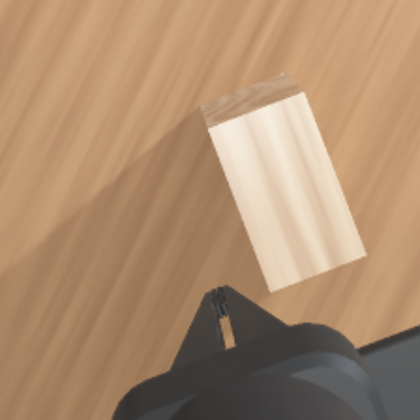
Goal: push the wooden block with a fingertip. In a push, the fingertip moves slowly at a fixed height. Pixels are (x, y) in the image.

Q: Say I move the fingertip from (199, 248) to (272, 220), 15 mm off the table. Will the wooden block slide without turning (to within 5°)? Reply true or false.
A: false
